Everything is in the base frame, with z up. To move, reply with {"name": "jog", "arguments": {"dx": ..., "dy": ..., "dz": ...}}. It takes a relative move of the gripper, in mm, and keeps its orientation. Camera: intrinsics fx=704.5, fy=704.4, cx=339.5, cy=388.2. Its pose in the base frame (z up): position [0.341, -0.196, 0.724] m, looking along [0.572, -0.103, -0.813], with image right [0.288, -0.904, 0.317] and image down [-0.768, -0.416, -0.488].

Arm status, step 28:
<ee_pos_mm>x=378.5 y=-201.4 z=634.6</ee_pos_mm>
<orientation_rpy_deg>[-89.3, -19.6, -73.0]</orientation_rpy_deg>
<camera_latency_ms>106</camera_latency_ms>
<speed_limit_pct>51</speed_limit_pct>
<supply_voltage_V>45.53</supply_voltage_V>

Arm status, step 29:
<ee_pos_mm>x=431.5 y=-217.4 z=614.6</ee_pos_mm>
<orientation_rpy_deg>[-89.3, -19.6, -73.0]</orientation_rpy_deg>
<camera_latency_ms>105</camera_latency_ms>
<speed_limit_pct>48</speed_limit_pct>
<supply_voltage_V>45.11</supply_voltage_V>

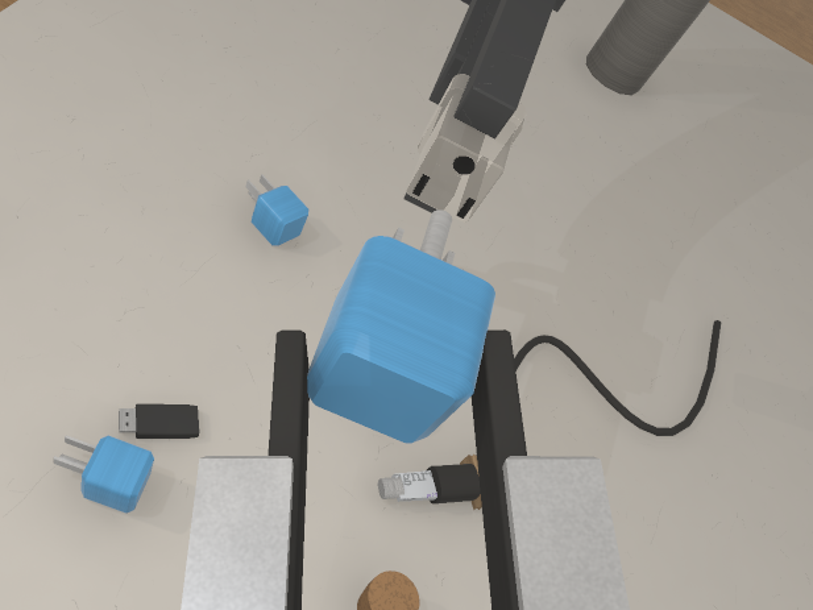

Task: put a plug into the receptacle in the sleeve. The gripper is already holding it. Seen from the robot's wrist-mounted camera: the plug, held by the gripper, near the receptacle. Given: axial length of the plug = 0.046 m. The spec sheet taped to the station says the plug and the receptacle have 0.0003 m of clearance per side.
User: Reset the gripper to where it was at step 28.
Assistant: {"name": "jog", "arguments": {"dx": -53.0, "dy": 16.0, "dz": 20.0}}
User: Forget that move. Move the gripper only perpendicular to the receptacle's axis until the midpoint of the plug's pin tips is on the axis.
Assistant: {"name": "jog", "arguments": {"dx": 0.1, "dy": -1.4, "dz": -2.3}}
